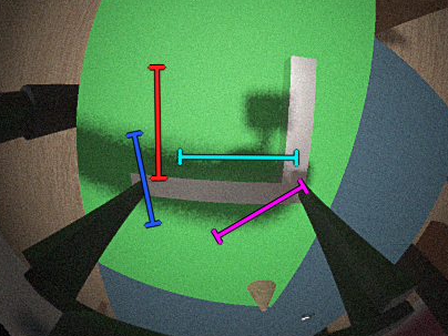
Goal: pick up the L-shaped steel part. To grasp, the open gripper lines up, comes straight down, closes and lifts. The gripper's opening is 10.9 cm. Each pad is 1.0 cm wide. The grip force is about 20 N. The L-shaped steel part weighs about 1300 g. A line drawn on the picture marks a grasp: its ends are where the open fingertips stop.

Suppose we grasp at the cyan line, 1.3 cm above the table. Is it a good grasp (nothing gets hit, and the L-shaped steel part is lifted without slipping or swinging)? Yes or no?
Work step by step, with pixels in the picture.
Open fingertips: [180, 156] and [296, 157]
Way in: a finger hits the L-shaped steel part at [305, 158].
Answer: No
